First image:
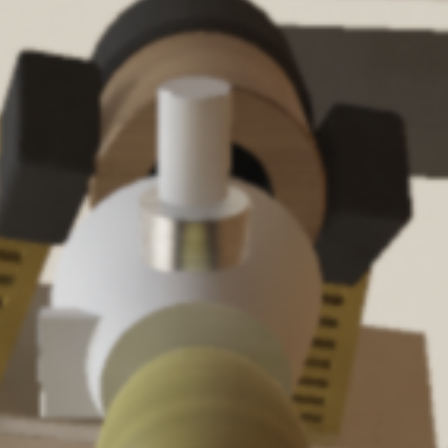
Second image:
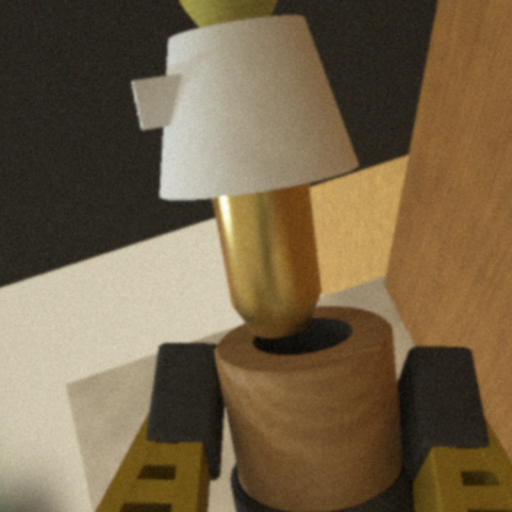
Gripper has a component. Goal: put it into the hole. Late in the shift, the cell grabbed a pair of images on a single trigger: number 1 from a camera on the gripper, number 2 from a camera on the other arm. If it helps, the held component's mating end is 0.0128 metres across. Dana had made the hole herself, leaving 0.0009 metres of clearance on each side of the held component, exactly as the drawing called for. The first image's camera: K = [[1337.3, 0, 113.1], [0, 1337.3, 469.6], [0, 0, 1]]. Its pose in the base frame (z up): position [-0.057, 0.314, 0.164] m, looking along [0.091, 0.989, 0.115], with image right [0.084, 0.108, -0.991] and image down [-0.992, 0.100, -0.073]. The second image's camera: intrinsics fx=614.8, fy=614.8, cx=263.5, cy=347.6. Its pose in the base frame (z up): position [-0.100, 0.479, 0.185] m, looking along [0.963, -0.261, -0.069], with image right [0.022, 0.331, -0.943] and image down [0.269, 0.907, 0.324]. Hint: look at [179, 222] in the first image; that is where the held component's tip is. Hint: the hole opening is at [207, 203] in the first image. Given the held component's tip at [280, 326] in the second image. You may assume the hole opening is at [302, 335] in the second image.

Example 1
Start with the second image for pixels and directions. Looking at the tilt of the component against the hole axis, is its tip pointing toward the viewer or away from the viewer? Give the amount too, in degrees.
0 degrees

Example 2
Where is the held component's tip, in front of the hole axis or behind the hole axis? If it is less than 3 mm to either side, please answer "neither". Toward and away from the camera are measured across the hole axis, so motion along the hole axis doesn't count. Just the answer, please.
neither

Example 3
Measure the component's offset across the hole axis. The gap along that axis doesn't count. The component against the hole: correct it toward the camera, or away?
away

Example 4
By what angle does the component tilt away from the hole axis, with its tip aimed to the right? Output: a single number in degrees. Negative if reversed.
0
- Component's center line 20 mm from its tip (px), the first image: [186, 300]
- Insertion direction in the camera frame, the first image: [0.00, -0.53, 0.85]
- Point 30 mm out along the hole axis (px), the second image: [272, 116]
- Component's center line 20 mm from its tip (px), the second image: [259, 182]
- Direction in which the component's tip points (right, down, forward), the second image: [0.15, 0.92, 0.37]
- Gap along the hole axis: 2 mm
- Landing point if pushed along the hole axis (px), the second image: [283, 342]
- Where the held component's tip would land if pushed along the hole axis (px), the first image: [178, 213]
